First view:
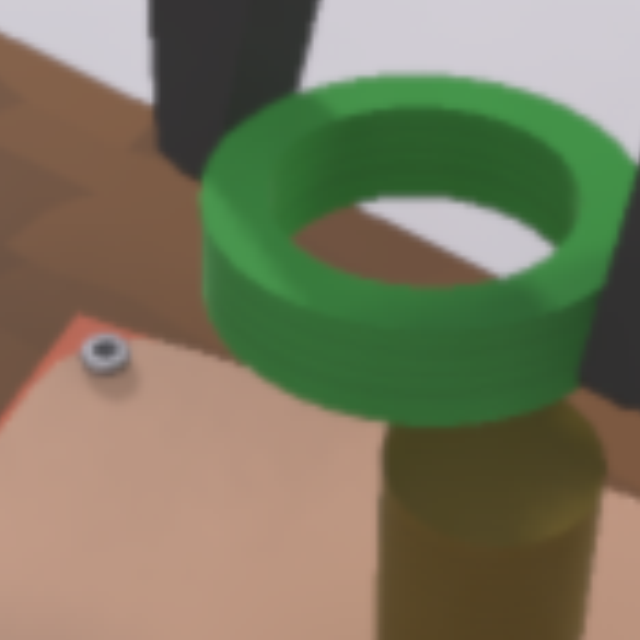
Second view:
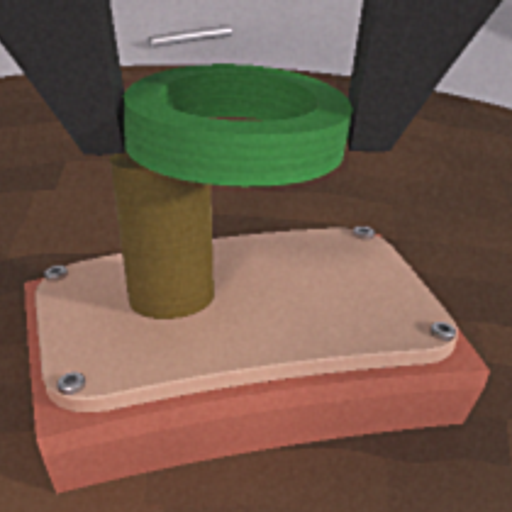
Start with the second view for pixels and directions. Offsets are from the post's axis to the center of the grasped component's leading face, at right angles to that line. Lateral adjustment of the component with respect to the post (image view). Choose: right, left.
Left
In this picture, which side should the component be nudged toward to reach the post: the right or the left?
It should be nudged toward the left.
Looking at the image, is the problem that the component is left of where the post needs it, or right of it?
It's right of it.
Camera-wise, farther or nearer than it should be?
Nearer
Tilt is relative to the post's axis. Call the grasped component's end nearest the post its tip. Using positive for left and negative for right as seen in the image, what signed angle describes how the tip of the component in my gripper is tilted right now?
4°
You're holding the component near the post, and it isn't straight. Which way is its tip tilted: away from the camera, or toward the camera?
away
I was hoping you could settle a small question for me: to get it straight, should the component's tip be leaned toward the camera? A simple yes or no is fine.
Yes
